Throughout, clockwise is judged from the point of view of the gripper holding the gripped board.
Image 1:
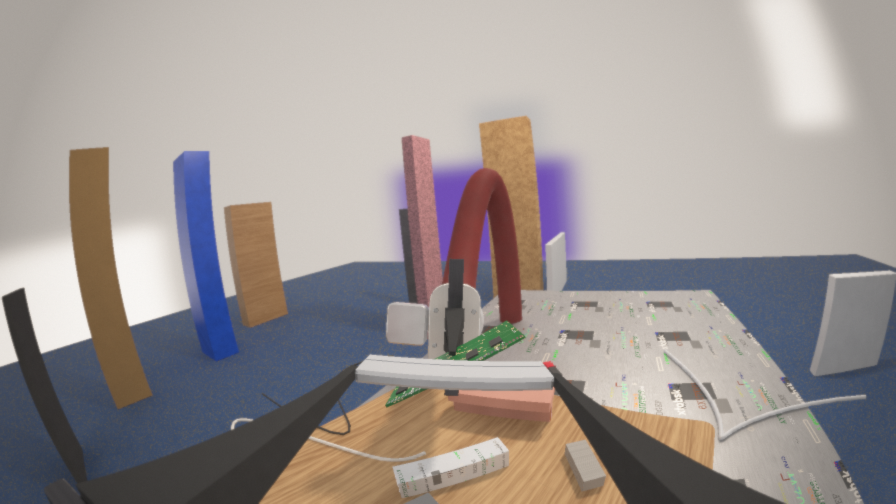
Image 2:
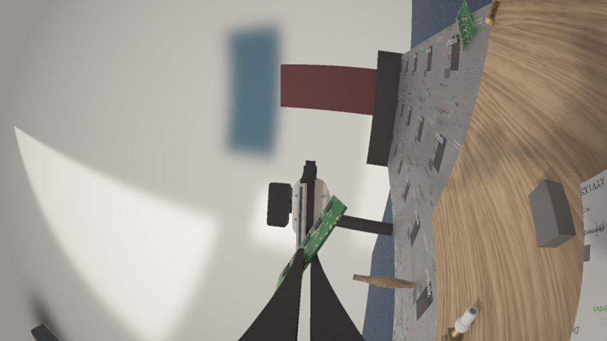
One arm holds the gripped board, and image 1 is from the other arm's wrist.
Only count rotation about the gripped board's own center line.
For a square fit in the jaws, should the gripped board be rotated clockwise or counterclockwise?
Counterclockwise

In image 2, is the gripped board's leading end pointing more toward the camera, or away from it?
Away

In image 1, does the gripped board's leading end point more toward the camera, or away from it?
Toward

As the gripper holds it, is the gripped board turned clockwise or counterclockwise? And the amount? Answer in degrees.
Clockwise, 30 deg
